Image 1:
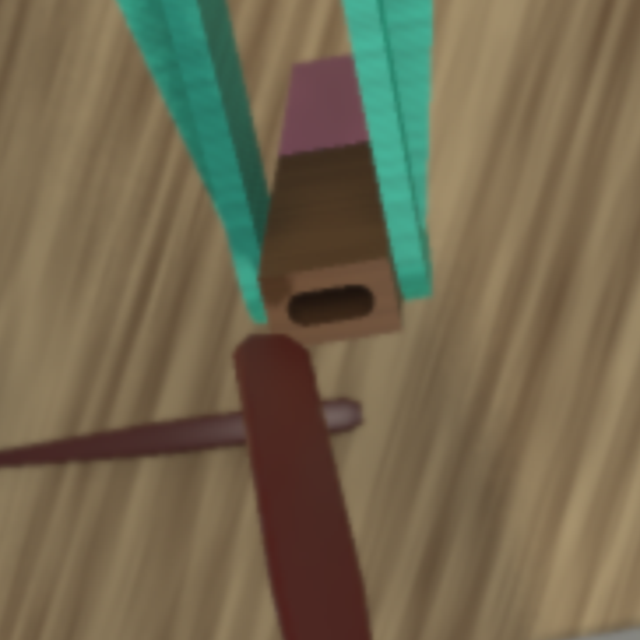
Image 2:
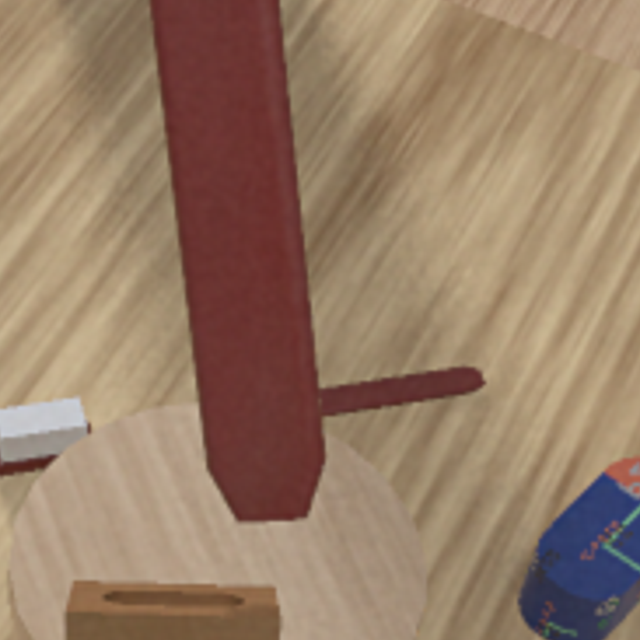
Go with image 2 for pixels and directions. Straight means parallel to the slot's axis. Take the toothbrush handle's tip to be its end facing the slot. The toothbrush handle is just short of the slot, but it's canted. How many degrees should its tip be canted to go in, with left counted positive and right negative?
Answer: +9°
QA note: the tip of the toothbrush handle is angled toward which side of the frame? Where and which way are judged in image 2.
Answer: Right
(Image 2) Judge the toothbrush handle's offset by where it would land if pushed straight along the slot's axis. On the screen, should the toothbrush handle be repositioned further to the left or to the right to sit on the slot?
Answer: It should be repositioned further to the left.
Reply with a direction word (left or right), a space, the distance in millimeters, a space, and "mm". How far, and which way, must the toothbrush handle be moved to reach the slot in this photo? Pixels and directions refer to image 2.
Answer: left 7 mm
